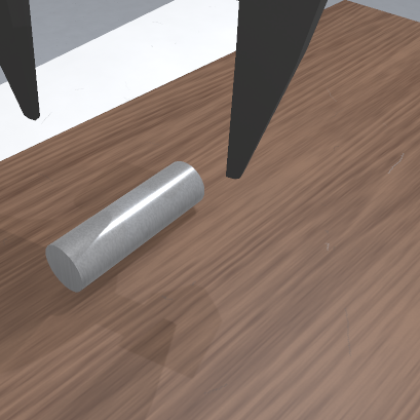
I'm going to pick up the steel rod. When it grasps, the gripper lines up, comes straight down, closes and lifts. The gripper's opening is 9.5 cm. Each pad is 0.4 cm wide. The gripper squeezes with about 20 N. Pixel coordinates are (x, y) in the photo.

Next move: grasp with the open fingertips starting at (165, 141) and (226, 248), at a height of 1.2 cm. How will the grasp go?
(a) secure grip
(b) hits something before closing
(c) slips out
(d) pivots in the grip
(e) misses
c
